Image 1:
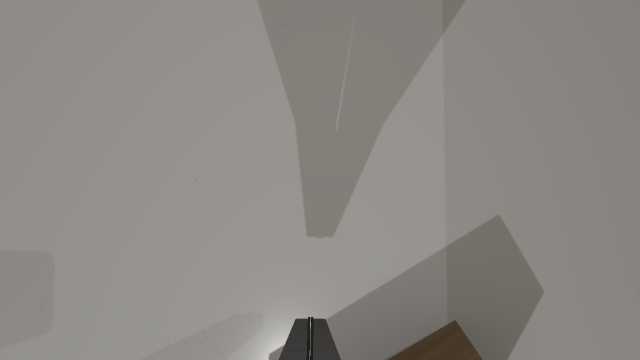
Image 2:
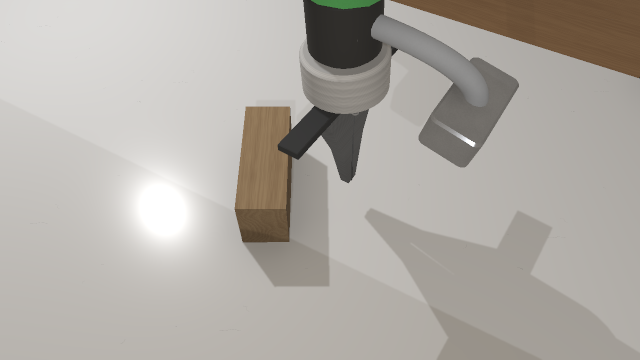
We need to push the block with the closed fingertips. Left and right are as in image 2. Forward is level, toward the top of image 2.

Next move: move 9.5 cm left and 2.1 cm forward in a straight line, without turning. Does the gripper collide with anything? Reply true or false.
true
